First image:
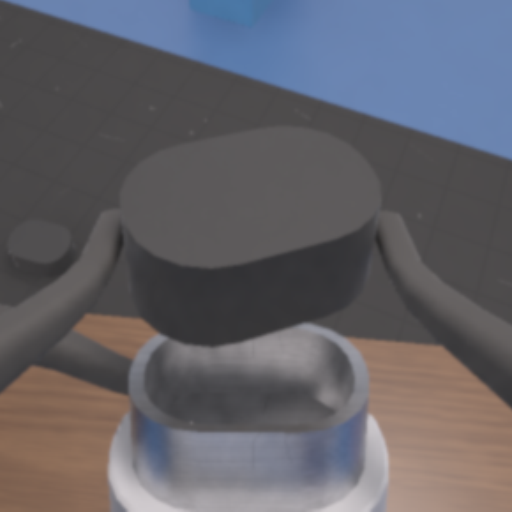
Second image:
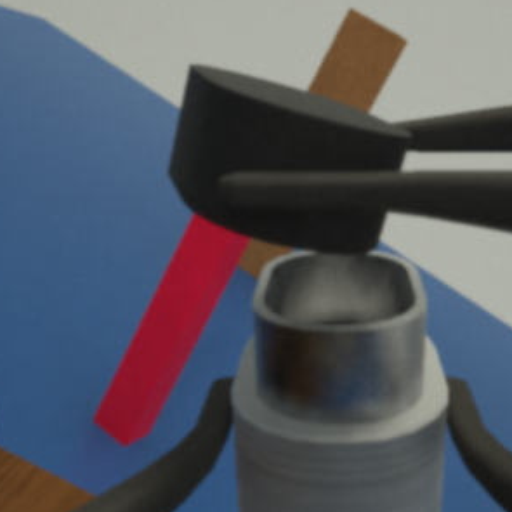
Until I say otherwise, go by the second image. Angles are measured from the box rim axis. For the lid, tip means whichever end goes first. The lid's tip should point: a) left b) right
b
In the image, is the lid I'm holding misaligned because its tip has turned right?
No
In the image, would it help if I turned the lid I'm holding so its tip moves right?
Yes
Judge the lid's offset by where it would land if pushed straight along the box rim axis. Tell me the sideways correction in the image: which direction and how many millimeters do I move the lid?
Right, 11.6 mm
